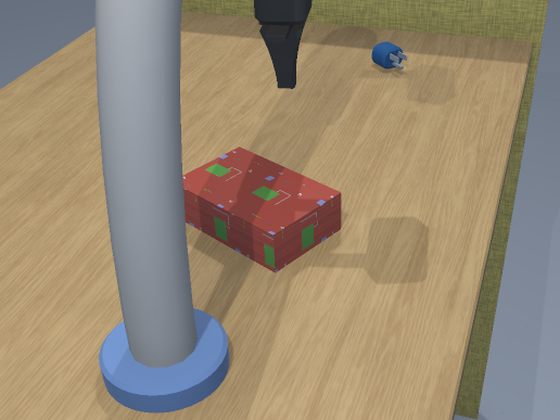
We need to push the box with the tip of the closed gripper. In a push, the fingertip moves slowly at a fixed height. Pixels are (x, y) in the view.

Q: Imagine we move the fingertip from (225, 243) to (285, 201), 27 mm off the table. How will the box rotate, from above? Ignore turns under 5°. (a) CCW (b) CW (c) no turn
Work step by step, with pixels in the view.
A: In the view, it goes mostly right.
The center of mass is at (256, 205). Projected to the push's height, it's at (255, 197).
The push's line passes below the center of mass.
Pushing right, below the center of mass, turns it counterclockwise.
Answer: a
